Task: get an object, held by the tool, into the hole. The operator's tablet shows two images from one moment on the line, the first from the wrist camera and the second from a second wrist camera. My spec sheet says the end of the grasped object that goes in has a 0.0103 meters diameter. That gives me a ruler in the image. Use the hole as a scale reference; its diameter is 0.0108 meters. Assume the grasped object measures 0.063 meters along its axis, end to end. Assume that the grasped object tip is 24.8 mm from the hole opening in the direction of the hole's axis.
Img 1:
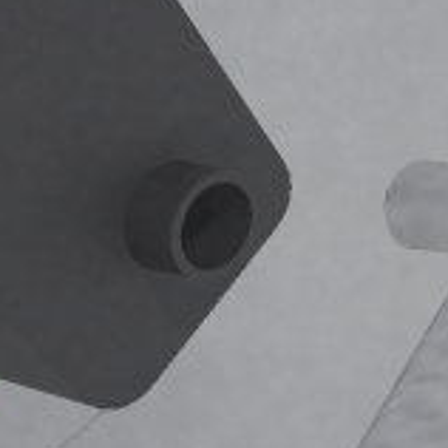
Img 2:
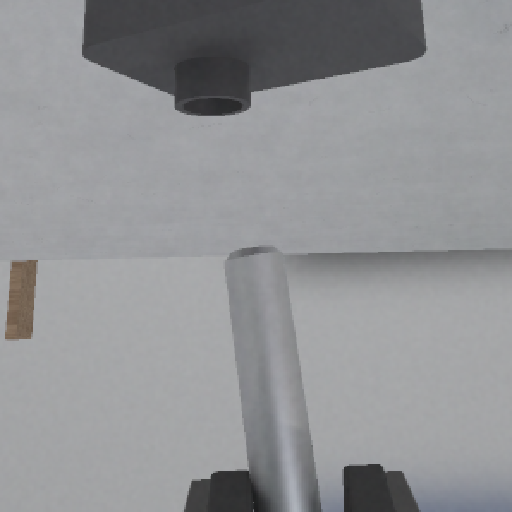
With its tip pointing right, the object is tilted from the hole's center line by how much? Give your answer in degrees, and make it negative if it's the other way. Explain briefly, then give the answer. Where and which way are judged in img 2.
Tip at [252, 249]
30 mm back along its center line: [278, 443]
If it were straight, that would be at [257, 444]
The difference has a component of 21.0 px right
At about 6.34 px/mm, that's 21.0 / 6.34 = 3.3 mm
Its tail end leans asin(3.3 / 30) = 6° that way, so its tip points left
Final answer: -6

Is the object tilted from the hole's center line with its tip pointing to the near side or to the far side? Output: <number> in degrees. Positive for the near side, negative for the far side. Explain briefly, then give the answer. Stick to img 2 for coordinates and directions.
If it were straight, the object would be seen about 85° from end-on
It's seen about 83° from end-on
Its tail end leans 85 - 83 = 2° to the near side, so its tip points to the far side
Final answer: -2
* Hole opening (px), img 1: [217, 226]
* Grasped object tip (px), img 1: [406, 203]
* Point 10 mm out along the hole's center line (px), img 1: [284, 241]
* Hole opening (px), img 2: [212, 106]
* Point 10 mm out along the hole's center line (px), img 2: [213, 161]
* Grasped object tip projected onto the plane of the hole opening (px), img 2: [248, 111]
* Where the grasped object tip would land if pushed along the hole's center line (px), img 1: [236, 166]

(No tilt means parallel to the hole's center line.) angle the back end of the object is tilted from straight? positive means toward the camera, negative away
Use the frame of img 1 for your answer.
+4°

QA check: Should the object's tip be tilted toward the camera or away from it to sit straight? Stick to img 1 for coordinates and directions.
The tip should be tilted 4° toward the camera.

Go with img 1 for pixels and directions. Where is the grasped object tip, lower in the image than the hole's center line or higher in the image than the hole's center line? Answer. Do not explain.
Higher
